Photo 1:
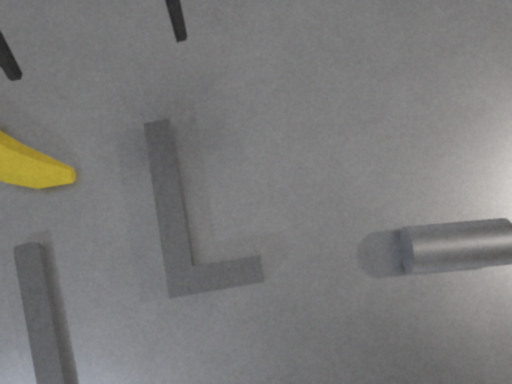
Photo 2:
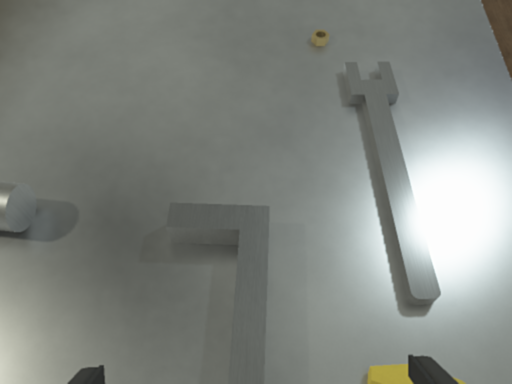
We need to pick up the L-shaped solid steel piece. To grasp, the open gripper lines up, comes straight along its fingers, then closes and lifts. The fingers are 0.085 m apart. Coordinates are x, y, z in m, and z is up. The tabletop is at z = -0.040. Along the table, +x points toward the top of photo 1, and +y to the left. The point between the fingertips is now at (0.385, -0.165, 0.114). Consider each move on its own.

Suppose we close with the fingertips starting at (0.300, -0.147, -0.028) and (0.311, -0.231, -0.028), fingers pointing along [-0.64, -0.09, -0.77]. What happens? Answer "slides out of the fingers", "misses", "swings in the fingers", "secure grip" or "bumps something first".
secure grip

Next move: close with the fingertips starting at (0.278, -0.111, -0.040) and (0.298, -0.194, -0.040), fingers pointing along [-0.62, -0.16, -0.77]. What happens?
A finger hits the L-shaped solid steel piece on the way in.

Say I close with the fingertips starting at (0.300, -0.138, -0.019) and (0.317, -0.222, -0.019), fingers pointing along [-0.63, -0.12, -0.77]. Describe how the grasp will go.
It's held firmly, and lifts cleanly.

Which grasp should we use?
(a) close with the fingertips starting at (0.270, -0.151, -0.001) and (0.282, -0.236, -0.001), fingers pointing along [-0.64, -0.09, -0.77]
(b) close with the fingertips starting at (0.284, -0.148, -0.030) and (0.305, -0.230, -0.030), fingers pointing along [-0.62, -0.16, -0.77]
(b)

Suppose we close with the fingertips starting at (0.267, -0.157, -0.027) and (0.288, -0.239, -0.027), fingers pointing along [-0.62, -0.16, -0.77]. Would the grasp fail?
No.

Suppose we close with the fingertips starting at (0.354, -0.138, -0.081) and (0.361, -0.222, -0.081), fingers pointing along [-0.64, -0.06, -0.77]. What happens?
A finger hits the table on the way in.

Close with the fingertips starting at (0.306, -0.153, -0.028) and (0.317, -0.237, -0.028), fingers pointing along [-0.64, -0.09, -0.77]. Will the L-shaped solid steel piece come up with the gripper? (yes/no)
yes

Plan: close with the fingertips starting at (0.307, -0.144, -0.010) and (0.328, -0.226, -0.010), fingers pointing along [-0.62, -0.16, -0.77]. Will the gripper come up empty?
Yes

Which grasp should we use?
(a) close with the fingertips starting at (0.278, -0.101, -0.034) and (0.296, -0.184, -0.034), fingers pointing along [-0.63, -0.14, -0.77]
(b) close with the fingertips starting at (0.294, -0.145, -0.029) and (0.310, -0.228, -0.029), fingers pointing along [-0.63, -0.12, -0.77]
(b)
